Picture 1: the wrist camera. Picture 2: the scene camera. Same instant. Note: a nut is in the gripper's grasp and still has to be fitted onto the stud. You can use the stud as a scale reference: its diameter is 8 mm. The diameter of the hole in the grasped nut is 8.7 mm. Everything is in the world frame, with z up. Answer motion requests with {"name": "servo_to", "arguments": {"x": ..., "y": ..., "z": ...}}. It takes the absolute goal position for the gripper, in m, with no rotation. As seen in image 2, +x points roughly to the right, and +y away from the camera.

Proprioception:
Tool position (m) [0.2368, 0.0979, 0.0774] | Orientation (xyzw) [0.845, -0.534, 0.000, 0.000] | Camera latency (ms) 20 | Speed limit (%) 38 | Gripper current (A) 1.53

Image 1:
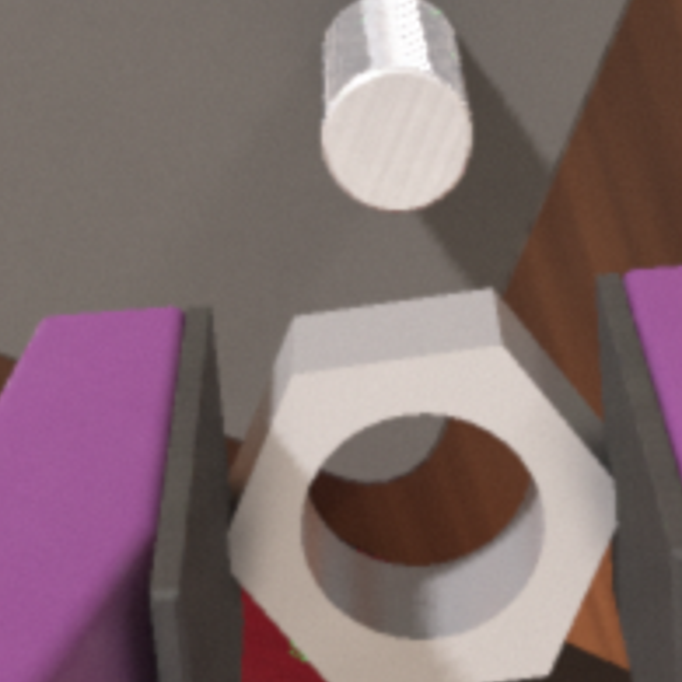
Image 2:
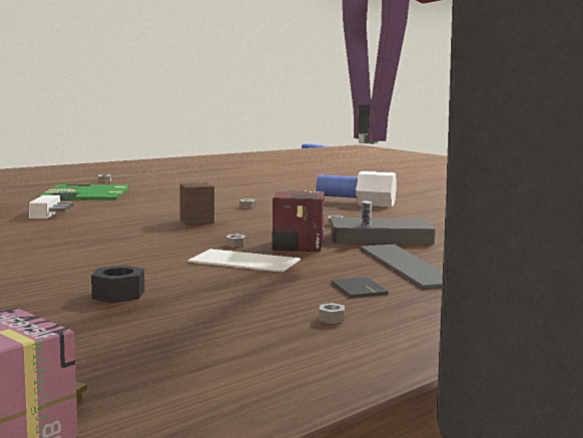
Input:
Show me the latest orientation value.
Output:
[0.845, -0.534, 0.000, 0.000]
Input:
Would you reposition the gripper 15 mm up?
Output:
{"name": "servo_to", "arguments": {"x": 0.2368, "y": 0.0979, "z": 0.0924}}
